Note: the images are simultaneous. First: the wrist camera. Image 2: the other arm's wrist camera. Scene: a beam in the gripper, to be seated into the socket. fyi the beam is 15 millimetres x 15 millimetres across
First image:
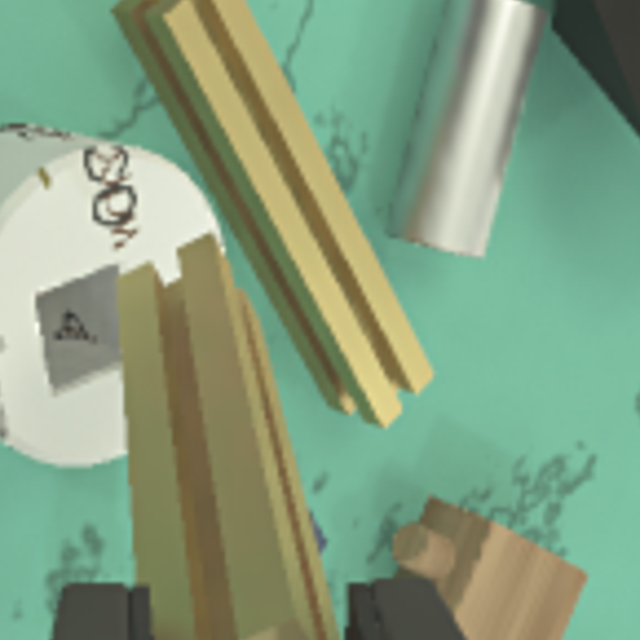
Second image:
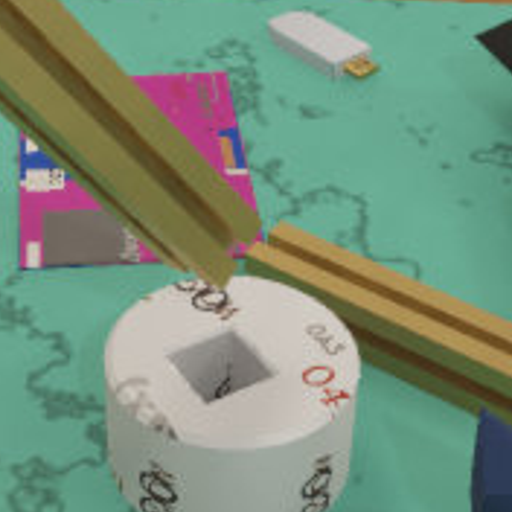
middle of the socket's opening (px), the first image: (87, 327)
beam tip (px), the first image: (187, 298)
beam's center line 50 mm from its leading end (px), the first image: (216, 473)
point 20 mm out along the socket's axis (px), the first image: (167, 359)
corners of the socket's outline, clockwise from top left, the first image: (36, 296), (120, 263), (135, 357), (53, 392)
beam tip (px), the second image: (214, 244)
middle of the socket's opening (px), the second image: (219, 362)
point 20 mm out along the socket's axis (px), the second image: (221, 283)
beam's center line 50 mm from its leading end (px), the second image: (76, 106)
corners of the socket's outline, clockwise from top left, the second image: (164, 353), (231, 326), (275, 372), (205, 401)
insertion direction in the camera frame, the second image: [0.03, 0.80, 0.60]
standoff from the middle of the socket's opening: 2.2 cm
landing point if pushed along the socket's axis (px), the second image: (212, 331)
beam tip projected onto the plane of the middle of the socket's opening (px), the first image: (98, 267)
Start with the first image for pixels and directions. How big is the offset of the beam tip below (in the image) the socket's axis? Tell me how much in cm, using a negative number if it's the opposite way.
-0.9
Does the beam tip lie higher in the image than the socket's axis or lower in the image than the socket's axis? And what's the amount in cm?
higher, 0.9 cm
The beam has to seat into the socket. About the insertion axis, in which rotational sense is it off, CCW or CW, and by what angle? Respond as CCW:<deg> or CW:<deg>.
CCW:19.2
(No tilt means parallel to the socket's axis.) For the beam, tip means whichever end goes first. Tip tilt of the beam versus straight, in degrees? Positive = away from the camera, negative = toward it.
+28.1°
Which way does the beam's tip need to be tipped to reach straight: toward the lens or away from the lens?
Toward the lens, by 28.1°.
